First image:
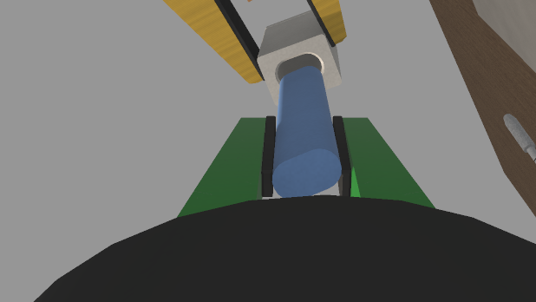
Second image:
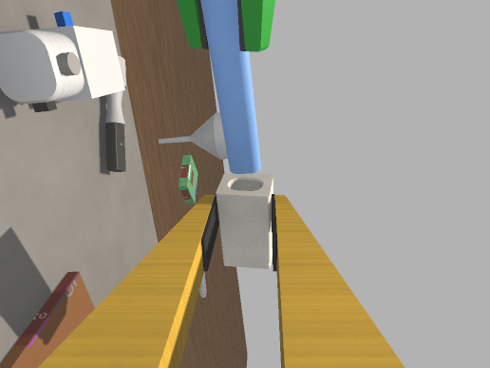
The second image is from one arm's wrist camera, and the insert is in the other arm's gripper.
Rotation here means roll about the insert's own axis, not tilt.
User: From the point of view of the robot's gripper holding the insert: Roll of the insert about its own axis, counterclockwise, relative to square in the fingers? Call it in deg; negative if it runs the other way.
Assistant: 23
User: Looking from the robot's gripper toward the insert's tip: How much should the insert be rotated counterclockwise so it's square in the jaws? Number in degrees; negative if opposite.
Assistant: -23
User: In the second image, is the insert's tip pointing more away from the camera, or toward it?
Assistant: Away
